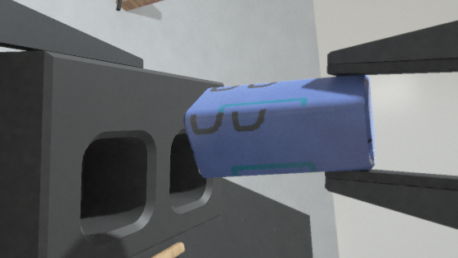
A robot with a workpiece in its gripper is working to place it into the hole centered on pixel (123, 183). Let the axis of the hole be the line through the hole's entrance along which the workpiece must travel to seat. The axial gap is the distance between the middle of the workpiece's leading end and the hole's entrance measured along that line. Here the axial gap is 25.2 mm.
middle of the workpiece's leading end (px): (204,131)
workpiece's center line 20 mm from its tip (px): (278,126)
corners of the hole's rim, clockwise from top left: (88,139), (153,135), (151,219), (85,243)
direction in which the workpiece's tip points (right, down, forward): [-0.98, 0.08, 0.17]
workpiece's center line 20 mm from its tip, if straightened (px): (277,134)
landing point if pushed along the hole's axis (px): (121,129)
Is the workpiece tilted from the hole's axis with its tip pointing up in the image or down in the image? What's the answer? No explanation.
down
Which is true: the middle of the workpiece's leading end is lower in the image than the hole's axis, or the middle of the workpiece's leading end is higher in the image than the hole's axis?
higher
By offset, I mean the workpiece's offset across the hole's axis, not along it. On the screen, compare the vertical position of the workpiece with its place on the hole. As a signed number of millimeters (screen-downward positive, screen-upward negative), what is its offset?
-15 mm
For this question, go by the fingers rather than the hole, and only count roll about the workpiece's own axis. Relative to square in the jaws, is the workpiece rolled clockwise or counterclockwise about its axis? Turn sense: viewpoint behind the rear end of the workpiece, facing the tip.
counterclockwise
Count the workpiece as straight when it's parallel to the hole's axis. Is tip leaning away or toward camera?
toward
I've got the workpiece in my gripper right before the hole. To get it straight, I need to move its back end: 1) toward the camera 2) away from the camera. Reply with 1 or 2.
1
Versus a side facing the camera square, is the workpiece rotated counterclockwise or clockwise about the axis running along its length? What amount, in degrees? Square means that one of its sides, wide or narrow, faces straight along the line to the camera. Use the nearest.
27° counterclockwise
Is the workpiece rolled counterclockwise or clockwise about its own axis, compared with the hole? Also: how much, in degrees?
27° counterclockwise
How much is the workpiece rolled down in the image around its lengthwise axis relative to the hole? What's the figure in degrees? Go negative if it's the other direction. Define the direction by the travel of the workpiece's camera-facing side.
27
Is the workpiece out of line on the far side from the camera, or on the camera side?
On the camera side, 3 mm.
